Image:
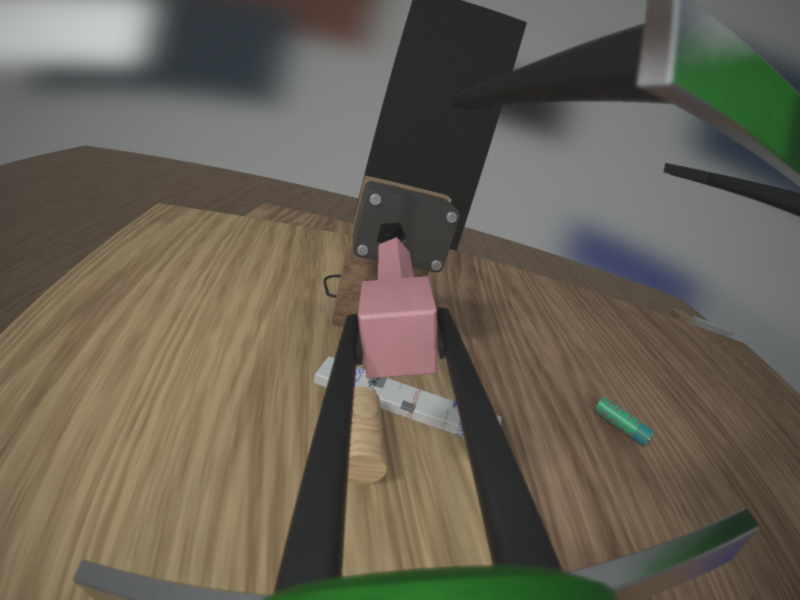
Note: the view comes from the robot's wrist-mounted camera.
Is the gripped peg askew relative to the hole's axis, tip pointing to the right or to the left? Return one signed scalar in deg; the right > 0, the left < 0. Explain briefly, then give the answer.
Tip at (392, 252)
50 mm back along its center line: (395, 289)
If it were straight, that would be at (405, 292)
The difference has a component of 8.5 px to the left
At about 2.33 px/mm, that's 8.5 / 2.33 = 3.6 mm
Its rear end leans asin(3.6 / 50) = 4° that way, so its tip points to the right
So: 4

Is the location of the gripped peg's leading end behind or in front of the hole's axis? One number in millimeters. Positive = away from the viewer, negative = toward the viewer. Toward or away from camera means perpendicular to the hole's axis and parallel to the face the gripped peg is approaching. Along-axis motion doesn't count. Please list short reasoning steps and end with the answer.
Tip at (392, 252), hole at (391, 235)
Gap along the axis ≈ 31.2 mm
Pushed straight in, it lands at (387, 234)
Its miss has a component of 2.8 px toward the viewer
Scale that way ≈ 1.54 px/mm
Offset = 2.8 / 1.54 = 1.8 mm
So: -1.8

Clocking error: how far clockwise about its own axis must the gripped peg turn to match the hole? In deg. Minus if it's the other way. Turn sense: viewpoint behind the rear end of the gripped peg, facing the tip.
19

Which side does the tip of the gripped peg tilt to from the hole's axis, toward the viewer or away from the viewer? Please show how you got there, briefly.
If it were straight, the gripped peg would be seen about 21° from end-on
It's seen about 19° from end-on
Its rear end leans 21 - 19 = 2° toward the viewer, so its tip points away from the viewer
So: away

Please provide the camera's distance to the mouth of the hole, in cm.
25.2 cm

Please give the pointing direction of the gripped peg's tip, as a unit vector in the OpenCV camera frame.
[-0.04, -0.43, 0.90]

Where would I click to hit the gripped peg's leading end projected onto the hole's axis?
(397, 253)
